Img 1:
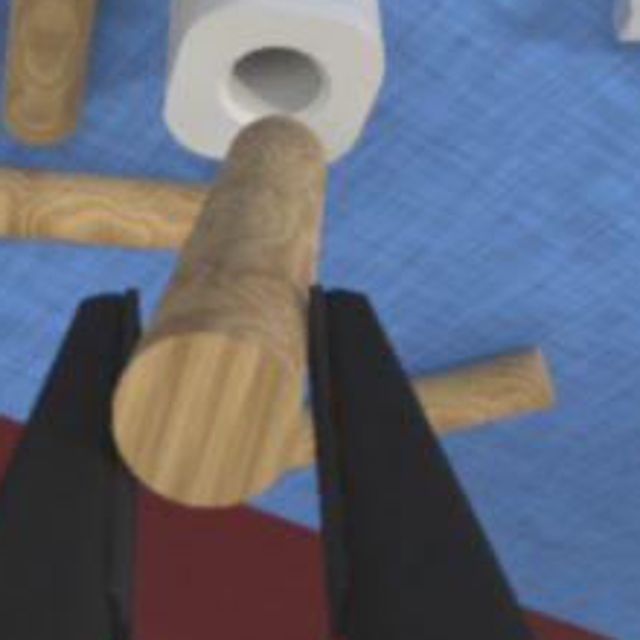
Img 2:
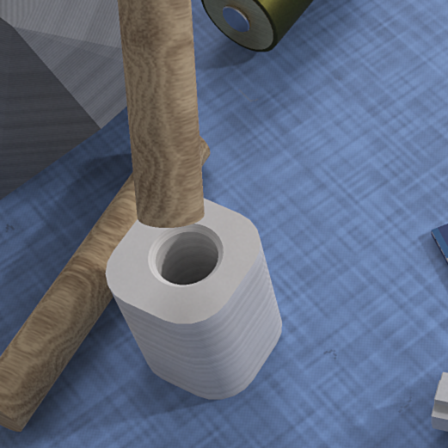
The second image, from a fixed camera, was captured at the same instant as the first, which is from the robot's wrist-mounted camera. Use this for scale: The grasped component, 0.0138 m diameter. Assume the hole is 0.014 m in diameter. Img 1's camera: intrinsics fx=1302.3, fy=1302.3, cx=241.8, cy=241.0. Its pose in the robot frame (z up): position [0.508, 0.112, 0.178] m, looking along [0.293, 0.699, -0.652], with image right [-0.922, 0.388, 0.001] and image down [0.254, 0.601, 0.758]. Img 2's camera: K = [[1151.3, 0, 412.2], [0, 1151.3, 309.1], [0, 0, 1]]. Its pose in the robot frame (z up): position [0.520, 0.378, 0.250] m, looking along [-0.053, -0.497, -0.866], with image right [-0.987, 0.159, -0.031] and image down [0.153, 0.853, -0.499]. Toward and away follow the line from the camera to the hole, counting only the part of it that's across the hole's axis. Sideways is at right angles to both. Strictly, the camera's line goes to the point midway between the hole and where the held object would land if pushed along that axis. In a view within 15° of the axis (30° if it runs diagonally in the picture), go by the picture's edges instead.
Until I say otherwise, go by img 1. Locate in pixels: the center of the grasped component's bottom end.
(276, 164)

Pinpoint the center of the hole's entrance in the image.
(274, 89)

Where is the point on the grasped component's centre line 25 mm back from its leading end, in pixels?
(264, 208)

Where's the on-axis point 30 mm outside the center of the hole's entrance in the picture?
(278, 245)

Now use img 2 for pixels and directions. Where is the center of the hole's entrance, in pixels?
(185, 254)

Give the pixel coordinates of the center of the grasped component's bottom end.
(171, 215)

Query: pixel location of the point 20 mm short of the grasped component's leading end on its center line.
(163, 122)

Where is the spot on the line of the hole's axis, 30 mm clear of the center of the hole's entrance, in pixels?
(155, 172)

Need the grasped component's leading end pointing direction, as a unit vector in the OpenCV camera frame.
[-0.02, 0.90, 0.44]

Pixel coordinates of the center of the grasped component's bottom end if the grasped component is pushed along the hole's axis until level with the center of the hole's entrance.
(185, 254)

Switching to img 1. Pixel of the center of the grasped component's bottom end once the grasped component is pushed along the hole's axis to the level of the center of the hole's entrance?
(274, 89)

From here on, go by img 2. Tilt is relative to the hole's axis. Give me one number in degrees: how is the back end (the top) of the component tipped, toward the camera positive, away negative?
-31°

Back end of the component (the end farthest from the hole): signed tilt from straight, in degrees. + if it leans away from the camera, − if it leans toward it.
31°

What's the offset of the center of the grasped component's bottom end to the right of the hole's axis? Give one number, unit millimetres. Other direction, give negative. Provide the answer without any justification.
0

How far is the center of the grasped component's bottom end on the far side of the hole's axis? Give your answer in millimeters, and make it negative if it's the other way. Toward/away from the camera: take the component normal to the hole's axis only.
0

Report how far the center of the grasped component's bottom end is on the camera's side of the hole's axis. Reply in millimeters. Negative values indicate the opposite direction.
0

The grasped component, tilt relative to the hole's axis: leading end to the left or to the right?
Left

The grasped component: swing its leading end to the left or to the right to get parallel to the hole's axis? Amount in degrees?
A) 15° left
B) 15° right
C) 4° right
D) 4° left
B
